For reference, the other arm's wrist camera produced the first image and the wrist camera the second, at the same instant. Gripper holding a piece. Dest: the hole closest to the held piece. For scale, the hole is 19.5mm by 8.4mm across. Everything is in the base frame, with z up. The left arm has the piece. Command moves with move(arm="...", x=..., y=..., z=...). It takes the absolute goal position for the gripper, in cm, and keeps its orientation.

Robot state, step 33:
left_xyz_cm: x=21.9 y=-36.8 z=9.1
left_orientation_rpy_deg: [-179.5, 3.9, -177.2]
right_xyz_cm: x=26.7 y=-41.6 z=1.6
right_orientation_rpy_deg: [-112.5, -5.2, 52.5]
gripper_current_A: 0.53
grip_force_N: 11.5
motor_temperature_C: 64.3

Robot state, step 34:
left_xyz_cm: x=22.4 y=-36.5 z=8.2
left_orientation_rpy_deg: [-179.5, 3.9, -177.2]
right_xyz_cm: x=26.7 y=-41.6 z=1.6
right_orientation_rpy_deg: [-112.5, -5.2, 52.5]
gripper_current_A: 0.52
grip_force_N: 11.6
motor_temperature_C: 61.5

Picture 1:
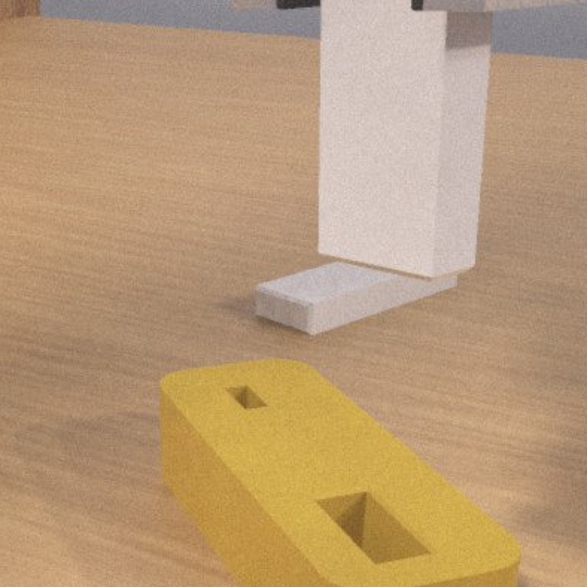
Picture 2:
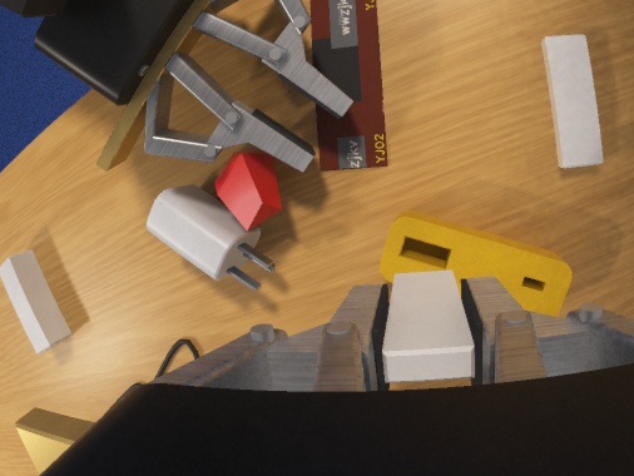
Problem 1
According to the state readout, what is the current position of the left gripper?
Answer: x=22.4 y=-36.5 z=8.2

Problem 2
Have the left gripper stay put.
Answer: move(arm="left", x=22.4, y=-36.5, z=8.2)

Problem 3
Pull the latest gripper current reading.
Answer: 0.52 A

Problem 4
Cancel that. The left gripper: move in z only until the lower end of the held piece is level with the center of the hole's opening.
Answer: move(arm="left", x=22.4, y=-36.5, z=4.7)
